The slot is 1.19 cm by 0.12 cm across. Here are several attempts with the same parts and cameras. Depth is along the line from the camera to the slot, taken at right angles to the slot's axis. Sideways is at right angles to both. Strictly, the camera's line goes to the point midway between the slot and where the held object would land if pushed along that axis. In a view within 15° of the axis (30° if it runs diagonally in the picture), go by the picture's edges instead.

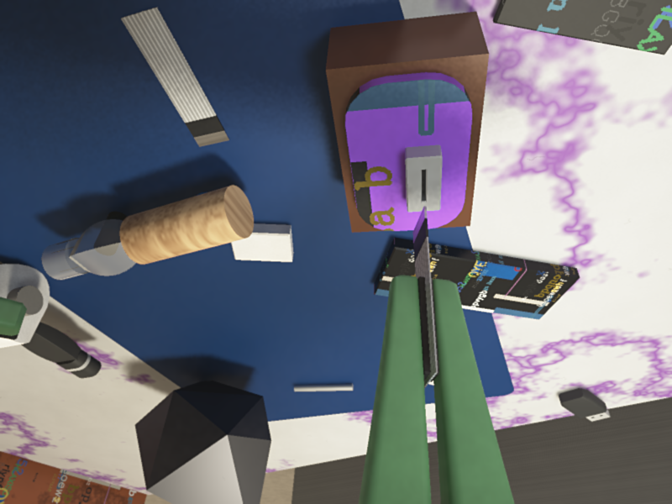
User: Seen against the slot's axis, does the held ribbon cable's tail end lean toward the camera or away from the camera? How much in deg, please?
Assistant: away, 5°
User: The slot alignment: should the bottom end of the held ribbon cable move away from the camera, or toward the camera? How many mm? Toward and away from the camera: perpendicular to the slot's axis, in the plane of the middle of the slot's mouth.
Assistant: toward, 1.9 mm
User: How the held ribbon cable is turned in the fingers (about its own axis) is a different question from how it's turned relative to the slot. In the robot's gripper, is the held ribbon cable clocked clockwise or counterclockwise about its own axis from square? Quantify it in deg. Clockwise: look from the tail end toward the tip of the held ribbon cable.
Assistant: 0°
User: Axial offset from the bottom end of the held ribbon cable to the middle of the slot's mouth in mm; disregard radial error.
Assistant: 10.7 mm

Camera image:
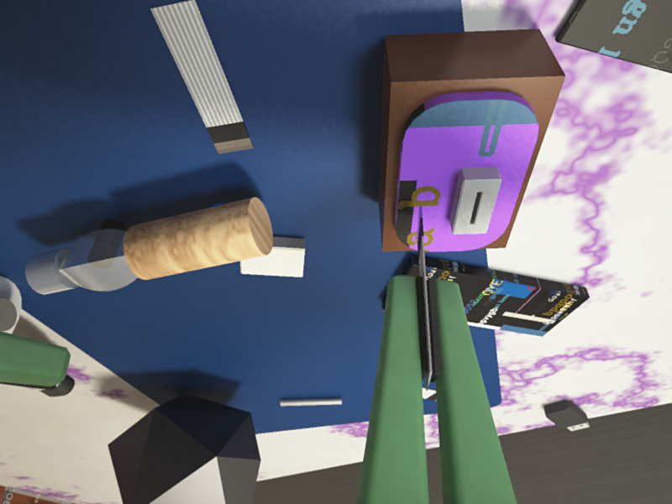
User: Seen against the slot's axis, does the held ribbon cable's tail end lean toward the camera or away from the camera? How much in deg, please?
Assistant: away, 4°
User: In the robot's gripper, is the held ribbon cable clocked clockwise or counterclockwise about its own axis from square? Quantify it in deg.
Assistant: counterclockwise, 11°
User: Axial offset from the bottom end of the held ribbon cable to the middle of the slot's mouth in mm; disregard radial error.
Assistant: 0.6 mm

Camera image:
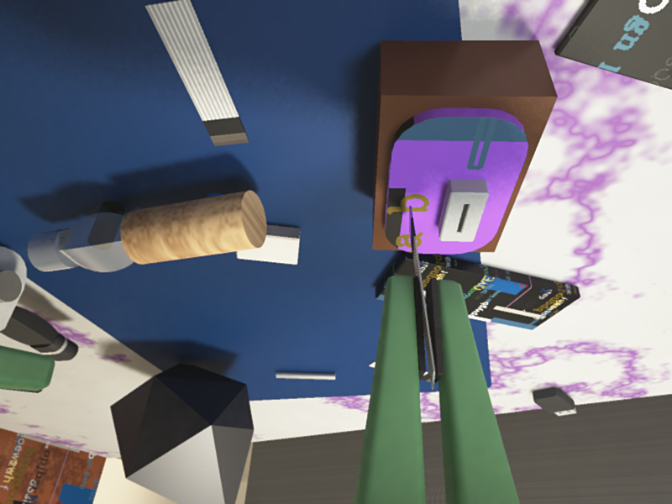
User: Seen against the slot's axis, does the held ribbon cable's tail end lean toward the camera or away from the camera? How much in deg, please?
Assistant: away, 1°
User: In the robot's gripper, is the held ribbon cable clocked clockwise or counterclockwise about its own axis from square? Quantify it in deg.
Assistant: counterclockwise, 15°
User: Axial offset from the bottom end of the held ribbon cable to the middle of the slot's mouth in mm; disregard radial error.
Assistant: 0.2 mm

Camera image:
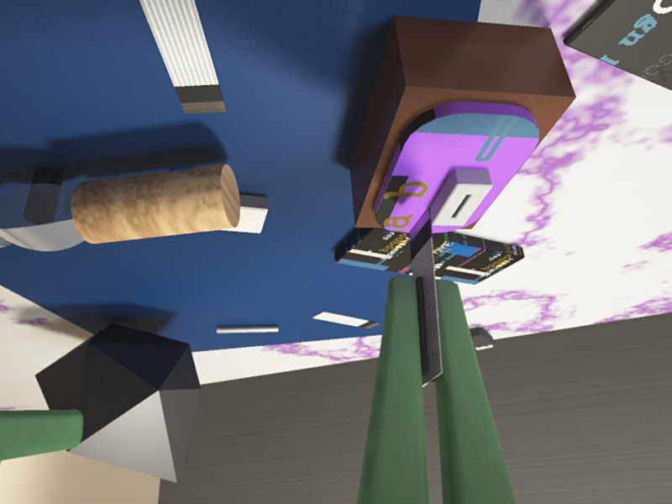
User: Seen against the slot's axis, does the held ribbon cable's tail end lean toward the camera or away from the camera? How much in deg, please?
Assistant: toward, 10°
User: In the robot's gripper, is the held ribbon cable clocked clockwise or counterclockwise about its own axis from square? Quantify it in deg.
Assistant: clockwise, 10°
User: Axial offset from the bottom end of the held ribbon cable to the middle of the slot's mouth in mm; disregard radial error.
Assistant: 1.8 mm

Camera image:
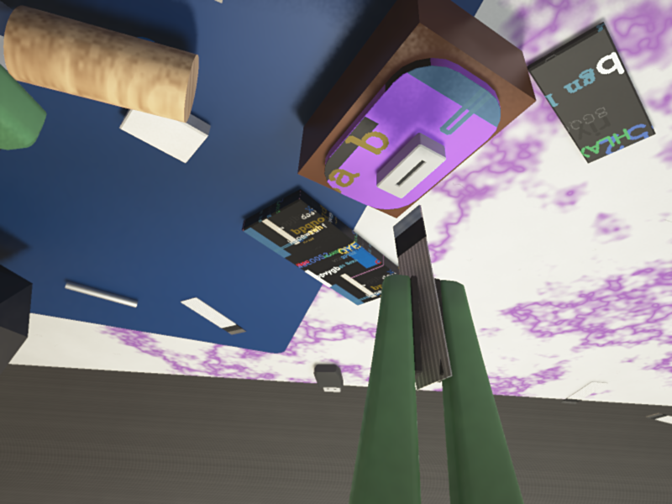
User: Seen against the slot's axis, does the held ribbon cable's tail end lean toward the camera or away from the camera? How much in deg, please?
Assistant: away, 4°
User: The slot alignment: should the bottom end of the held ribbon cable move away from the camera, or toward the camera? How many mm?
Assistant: away, 0.6 mm
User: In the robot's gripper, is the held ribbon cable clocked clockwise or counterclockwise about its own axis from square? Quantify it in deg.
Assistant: clockwise, 24°
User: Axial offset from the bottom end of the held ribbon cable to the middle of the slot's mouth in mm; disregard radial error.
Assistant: 16.0 mm

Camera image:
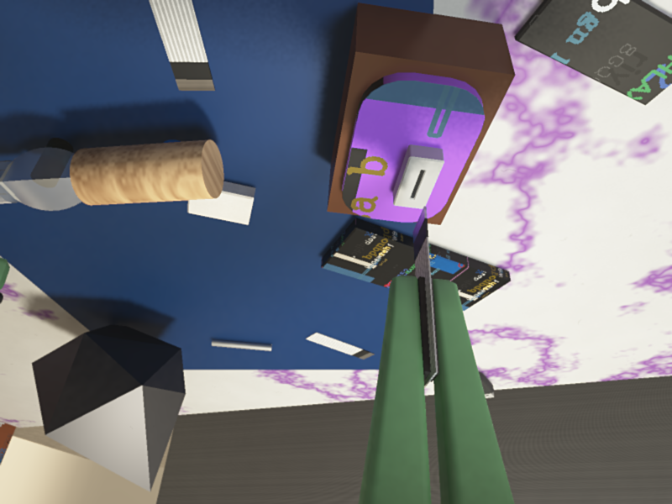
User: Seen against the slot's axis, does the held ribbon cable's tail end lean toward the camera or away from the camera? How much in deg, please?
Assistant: 0°
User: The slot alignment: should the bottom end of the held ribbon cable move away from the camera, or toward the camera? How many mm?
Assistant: 0.0 mm
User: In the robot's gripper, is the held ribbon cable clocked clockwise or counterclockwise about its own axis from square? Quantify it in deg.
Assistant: 0°
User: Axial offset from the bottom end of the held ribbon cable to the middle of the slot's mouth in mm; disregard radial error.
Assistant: 12.5 mm

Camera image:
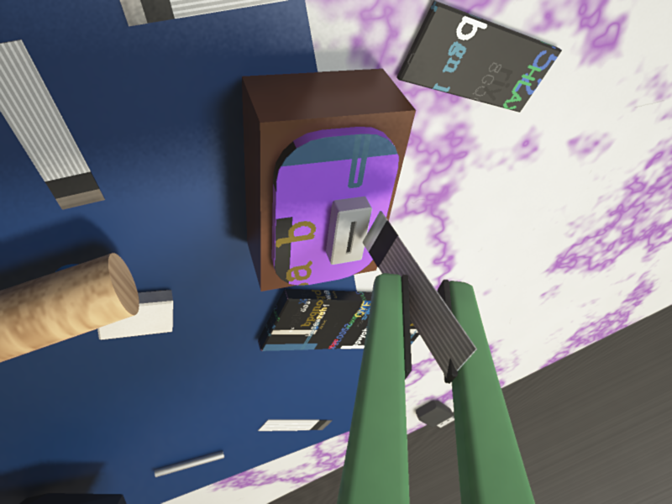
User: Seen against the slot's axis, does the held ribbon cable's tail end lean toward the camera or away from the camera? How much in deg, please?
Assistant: away, 2°
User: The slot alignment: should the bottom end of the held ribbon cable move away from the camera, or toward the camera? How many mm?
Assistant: away, 1.6 mm
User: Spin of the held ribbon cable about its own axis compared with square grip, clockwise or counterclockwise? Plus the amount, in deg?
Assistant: clockwise, 16°
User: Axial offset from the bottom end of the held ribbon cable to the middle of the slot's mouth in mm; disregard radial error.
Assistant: 1.1 mm

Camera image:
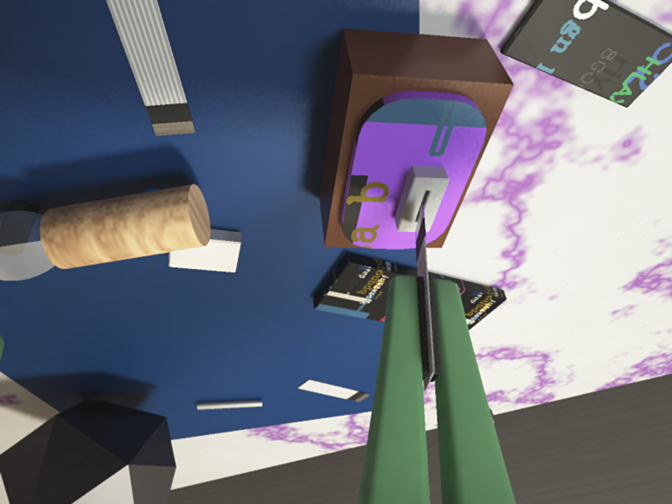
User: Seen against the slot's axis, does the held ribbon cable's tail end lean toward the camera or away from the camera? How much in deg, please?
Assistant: away, 2°
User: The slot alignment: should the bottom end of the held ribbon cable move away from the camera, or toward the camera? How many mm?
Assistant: toward, 0.5 mm
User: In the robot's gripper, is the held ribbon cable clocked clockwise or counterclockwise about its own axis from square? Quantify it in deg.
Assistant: counterclockwise, 6°
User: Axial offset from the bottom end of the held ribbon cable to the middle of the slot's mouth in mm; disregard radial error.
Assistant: 3.5 mm
